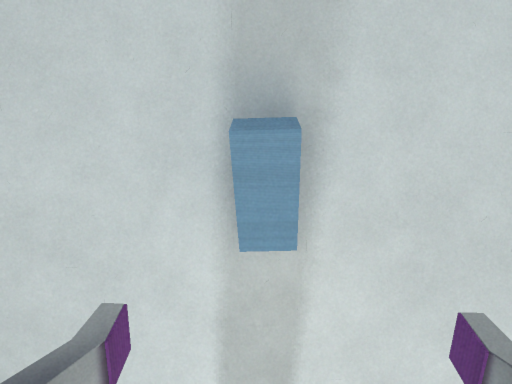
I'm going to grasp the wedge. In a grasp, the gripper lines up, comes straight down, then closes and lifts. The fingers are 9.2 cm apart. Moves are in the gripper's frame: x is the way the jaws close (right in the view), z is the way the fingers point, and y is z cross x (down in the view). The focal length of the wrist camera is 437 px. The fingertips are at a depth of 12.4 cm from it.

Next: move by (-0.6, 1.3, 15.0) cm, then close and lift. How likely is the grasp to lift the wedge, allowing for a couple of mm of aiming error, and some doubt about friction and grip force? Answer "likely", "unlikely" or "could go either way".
could go either way

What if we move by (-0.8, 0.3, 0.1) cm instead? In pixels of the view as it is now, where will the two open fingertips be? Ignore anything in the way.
(103, 334) and (422, 342)
